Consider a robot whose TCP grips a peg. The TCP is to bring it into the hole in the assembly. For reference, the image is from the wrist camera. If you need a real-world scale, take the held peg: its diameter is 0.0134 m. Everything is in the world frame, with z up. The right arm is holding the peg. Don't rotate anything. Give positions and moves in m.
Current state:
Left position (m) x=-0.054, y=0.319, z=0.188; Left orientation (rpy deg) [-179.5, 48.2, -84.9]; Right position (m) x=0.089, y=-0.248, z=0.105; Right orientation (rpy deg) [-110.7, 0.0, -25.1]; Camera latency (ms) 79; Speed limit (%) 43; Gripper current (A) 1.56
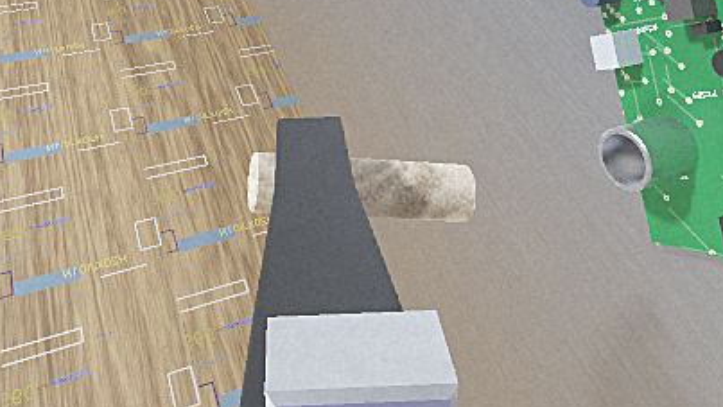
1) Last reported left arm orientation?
[-179.5, 48.2, -84.9]
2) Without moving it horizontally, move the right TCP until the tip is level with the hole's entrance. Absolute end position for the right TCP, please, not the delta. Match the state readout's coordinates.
x=0.089, y=-0.248, z=0.058
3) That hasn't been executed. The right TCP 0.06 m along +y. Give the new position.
x=0.089, y=-0.188, z=0.105
